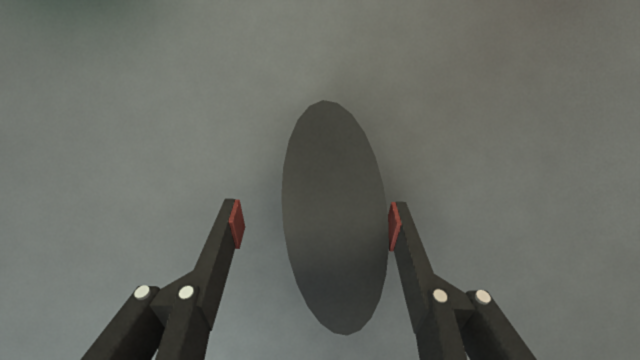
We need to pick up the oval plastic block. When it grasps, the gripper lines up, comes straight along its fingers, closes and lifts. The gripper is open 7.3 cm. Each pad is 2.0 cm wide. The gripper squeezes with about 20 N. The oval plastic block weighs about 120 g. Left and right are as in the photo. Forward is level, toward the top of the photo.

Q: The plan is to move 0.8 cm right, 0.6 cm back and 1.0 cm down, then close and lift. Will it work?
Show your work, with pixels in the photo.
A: Open fingertips: (263, 221) and (397, 223)
Their height above the table: 1.1 cm
Way in: clear.
The fingers overlap it by 3.1 cm from their tips.
Width at the pads: 5.0 cm
Once gripped, the pads press on it head-on.
Weight: about 120 g
Center of mass: (333, 215)
The pads can hold that.
Answer: Yes

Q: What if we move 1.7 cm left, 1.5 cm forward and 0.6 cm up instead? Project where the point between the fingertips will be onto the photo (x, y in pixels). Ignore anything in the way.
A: (279, 186)

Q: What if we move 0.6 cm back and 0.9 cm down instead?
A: (316, 223)

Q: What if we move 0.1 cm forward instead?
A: (315, 212)

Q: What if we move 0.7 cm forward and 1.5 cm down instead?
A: (315, 196)

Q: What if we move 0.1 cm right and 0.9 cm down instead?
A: (317, 211)
